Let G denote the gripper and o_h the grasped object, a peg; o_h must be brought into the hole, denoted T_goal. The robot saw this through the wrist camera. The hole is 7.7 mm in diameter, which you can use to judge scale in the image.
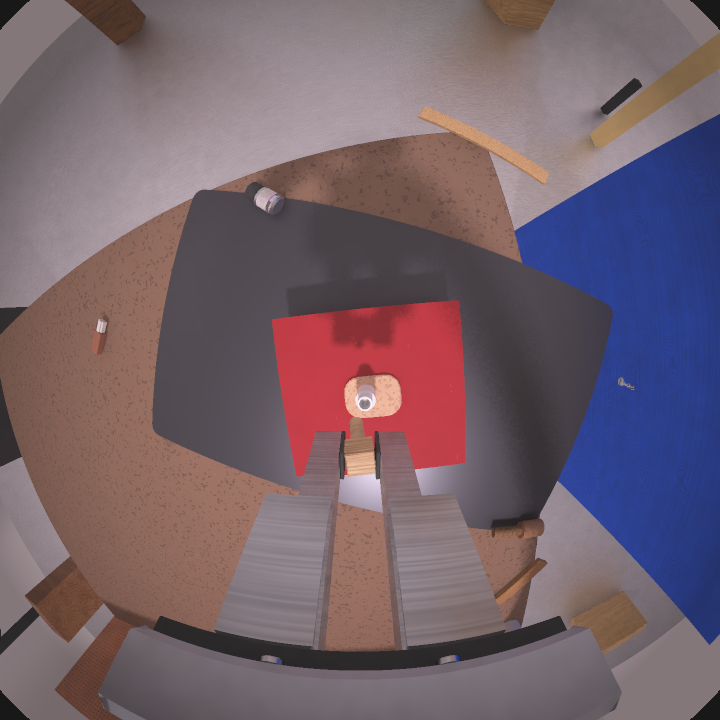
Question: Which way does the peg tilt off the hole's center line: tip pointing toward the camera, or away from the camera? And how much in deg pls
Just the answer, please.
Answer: 10° toward
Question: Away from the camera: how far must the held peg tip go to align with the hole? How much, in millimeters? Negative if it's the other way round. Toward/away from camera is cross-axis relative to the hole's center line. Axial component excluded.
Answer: -0.7
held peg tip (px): (356, 422)
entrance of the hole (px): (364, 404)
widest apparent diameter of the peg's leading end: 13 px
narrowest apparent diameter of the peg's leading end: 11 px
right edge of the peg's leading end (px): (362, 422)
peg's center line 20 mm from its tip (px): (358, 442)
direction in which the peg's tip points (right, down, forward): [-0.07, -0.33, 0.94]
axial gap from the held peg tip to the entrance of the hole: 36.1 mm
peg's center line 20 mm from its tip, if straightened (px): (353, 435)
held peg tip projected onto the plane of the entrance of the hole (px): (359, 404)
